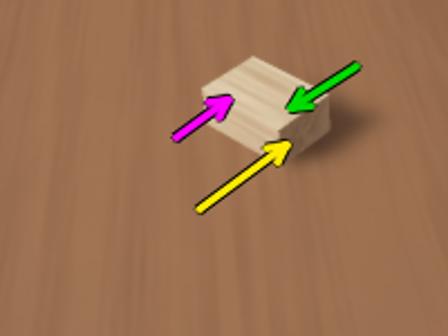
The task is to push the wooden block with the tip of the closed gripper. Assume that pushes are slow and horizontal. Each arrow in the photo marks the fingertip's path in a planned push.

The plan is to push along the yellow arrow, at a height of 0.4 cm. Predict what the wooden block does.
It slides, and turns counterclockwise by about 30° (seen from above).
